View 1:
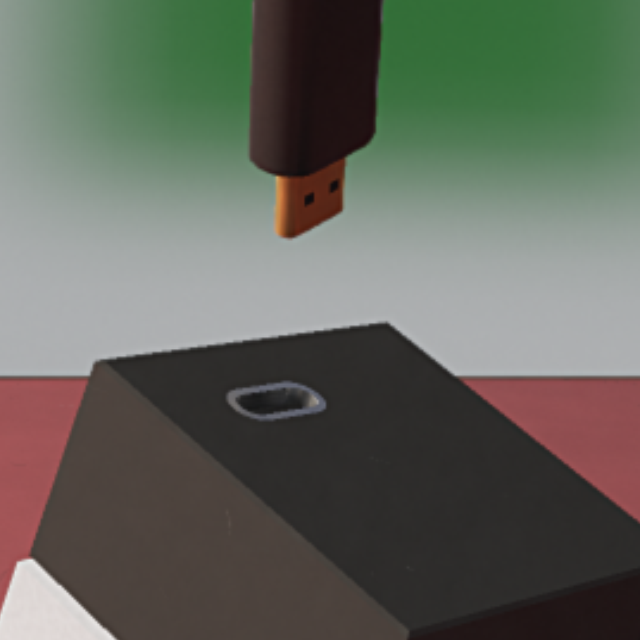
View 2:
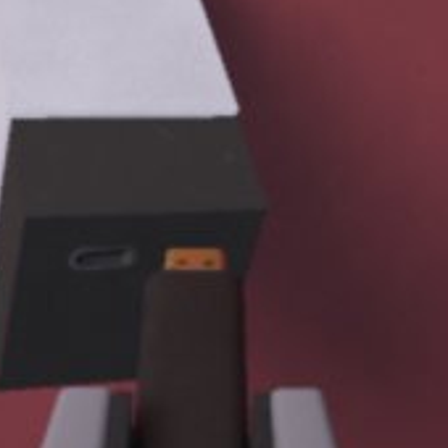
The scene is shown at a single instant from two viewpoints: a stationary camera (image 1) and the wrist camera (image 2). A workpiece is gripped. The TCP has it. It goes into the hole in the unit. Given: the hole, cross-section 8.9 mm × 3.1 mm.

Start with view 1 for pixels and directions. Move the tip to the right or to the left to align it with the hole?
right

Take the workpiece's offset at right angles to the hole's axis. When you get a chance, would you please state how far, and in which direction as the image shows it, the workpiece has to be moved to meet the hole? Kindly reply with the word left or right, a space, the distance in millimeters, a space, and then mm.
right 3.0 mm
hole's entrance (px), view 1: [276, 401]
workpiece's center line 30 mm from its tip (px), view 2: [191, 416]
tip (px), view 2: [195, 255]
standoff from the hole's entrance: 10.4 mm
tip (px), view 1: [309, 222]

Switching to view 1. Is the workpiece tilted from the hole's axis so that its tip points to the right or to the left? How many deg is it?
right, 16.3°

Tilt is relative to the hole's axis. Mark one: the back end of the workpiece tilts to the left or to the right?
left

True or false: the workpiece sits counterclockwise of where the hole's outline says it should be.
True.

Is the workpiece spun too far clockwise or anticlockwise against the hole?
anticlockwise
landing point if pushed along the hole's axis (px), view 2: [180, 201]
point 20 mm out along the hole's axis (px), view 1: [356, 196]
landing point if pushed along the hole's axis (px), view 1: [271, 321]

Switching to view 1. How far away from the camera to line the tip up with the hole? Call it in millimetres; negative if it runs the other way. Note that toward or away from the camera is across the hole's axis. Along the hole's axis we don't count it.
-14.7

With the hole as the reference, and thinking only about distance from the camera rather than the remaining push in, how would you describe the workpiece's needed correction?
Closer to the camera

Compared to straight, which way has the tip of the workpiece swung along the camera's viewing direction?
Away from the camera

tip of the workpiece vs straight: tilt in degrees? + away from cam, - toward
+6.0°
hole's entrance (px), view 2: [103, 258]
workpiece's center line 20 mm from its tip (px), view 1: [318, 7]
